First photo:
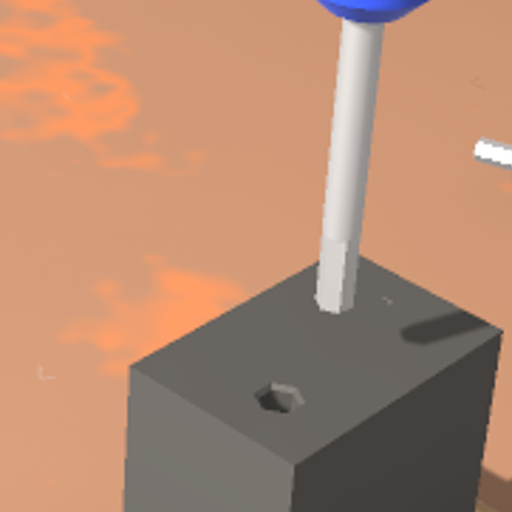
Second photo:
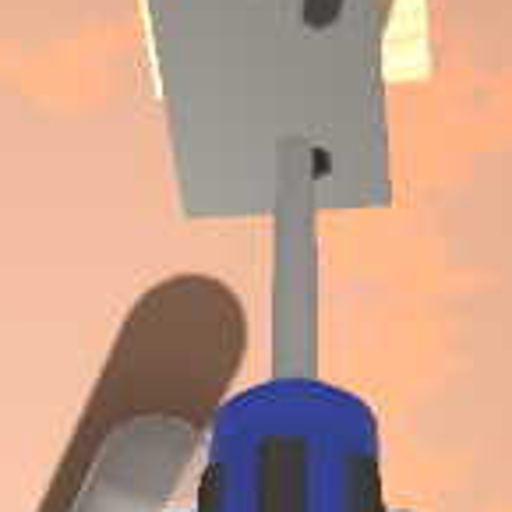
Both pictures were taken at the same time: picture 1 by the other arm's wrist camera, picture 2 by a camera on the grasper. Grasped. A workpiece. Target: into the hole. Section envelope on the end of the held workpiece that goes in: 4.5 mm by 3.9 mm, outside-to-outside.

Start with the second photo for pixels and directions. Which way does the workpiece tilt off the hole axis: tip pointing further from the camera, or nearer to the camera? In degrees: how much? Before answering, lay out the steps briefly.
If it were straight, the workpiece would be seen about 41° from end-on
It's seen about 41° from end-on
Its rear end leans 41 - 41 = 0°
So: 0°
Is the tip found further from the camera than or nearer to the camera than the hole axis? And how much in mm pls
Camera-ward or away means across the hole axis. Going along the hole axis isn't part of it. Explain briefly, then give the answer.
The second photo: tip at (295, 145), hole at (310, 162)
The first photo: tip at (334, 304), hole at (279, 398)
Let g be the gap along the axis, d the offset away from the second photo's camera, and s the offset to the right in the second photo
s ≈ -1.7 mm
In the second photo it looks -2.0 mm out along the axis: 0.66 g + 0.75 d + 0.01 s = -2.0
In the first photo it looks 11.2 mm out along the axis: 0.81 g - 0.43 d - 0.4 s = 11.2
Solving: g = 7.9 mm, d = -9.6 mm
So: Nearer, 9.6 mm
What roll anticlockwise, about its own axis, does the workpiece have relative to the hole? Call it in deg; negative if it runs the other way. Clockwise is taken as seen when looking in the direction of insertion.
-5
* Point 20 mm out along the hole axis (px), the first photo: (292, 249)
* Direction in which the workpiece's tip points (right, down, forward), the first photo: [-0.09, 0.85, 0.51]
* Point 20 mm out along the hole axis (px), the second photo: (311, 282)
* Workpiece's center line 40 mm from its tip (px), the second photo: (294, 423)
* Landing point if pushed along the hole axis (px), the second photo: (295, 100)
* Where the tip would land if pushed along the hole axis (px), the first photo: (328, 361)
